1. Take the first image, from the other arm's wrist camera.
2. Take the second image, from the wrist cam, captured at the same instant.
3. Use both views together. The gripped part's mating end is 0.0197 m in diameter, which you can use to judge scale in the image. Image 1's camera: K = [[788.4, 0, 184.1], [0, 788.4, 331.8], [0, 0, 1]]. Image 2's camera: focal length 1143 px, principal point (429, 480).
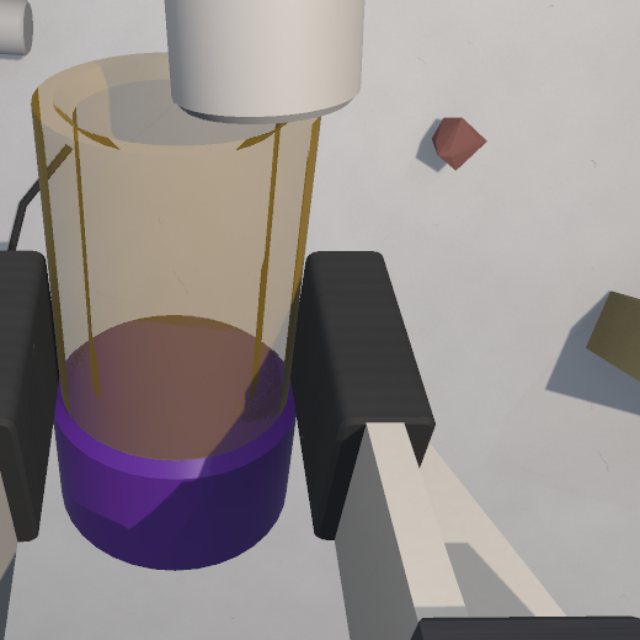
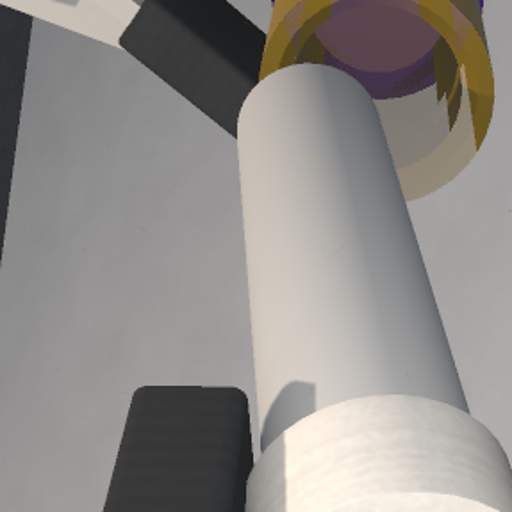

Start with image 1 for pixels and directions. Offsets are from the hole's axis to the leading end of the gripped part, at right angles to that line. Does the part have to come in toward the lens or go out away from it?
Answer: out

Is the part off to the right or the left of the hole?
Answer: It's off to the right.

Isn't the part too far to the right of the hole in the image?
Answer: Yes

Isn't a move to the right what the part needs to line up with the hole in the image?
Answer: No

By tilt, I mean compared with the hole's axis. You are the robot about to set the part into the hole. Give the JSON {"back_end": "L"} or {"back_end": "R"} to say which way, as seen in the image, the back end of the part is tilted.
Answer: {"back_end": "L"}

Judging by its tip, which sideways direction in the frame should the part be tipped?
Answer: Left

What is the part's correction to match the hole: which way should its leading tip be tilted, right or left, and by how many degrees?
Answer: Left, 5 degrees

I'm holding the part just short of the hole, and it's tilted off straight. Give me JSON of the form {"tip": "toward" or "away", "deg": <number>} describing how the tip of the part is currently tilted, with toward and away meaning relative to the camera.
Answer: {"tip": "toward", "deg": 5}

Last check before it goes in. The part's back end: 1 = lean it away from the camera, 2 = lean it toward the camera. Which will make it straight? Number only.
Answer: 2
